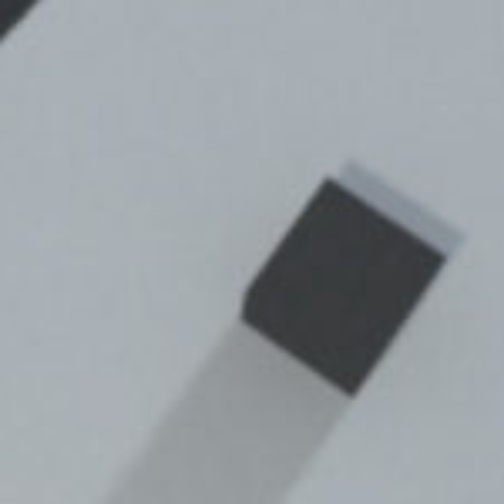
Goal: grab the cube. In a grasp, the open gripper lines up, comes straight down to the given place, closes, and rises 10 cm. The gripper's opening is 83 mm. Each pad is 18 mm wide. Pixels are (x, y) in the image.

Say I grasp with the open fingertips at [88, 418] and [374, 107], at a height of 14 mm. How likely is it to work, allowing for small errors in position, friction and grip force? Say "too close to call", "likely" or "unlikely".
too close to call
